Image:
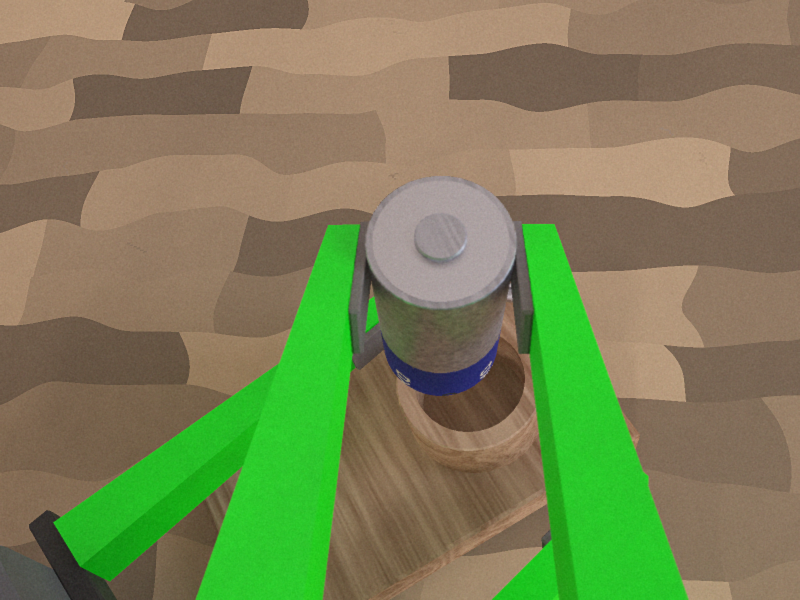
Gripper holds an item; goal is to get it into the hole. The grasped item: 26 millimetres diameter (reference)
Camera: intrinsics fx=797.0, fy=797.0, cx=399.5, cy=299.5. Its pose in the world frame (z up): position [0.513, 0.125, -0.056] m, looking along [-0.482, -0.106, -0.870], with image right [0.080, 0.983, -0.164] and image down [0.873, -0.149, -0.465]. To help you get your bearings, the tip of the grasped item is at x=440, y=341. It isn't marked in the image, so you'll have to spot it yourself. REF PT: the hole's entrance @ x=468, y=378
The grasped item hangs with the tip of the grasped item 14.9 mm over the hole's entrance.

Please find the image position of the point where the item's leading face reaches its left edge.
x=385, y=353
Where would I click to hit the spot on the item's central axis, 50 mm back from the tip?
x=440, y=239
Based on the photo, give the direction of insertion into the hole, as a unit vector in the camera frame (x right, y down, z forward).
[0.16, 0.47, 0.87]
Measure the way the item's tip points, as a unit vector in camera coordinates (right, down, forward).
[0.05, 0.40, 0.92]
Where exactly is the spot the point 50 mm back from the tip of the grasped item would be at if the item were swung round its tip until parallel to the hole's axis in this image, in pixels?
x=405, y=221
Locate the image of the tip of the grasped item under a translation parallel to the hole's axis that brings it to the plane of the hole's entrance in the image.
x=447, y=367
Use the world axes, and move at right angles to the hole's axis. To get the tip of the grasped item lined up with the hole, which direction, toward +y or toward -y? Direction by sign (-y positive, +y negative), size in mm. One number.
-5
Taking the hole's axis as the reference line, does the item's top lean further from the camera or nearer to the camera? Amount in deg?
Nearer, 6°
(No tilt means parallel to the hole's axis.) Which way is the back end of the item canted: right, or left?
It's canted right.
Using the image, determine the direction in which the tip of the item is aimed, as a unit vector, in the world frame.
[-0.09, -0.11, -0.99]
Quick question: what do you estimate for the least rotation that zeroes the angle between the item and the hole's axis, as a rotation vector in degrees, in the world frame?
[6, -5, 0]
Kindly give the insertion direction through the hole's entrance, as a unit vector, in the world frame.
[0.00, 0.00, -1.00]
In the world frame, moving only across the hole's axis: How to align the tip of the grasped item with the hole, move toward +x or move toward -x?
+x
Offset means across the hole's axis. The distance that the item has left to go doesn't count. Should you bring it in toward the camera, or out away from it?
In toward the camera
